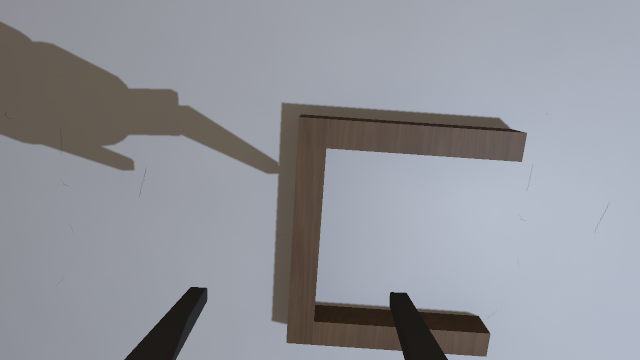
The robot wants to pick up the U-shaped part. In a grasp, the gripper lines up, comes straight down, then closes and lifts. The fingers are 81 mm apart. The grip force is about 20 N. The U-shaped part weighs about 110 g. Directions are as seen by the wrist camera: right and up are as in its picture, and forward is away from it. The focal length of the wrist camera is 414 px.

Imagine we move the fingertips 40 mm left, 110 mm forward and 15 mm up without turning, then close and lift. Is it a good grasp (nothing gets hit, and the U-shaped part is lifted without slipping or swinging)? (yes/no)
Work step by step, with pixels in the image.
Open fingertips: (193, 229) and (306, 232)
Their height above the table: 9 mm
Way in: a finger hits the U-shaped part at (314, 243).
Answer: no

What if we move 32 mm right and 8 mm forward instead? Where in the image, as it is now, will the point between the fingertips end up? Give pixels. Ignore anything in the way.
(368, 290)

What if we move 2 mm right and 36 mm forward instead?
(304, 277)
